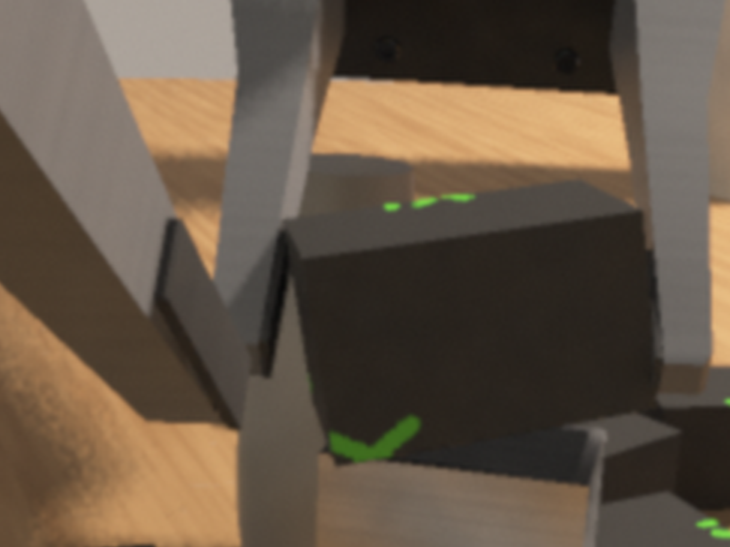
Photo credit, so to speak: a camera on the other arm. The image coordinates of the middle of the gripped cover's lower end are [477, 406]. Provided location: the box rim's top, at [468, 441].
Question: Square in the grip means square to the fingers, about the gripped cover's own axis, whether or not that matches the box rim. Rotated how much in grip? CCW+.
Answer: +13°
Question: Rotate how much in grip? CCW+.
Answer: -13°
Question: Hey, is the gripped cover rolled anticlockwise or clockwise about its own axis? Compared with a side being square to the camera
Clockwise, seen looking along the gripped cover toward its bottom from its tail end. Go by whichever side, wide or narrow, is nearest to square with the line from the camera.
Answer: Anticlockwise
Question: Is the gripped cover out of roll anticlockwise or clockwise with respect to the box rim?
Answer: Anticlockwise
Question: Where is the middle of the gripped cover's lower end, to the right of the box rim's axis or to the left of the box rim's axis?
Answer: Right
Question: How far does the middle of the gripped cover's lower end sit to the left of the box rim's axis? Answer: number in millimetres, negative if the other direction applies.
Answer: -0.9
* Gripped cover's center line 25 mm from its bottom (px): [455, 218]
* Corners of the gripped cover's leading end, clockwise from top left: [311, 402], [594, 354], [657, 410], [335, 468]
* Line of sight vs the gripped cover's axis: 71 deg
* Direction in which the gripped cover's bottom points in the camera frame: [0.08, 0.94, 0.33]
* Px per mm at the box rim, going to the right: 7.7
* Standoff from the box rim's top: 4.1 mm
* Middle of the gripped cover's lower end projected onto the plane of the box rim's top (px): [475, 435]
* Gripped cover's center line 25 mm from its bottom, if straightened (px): [489, 218]
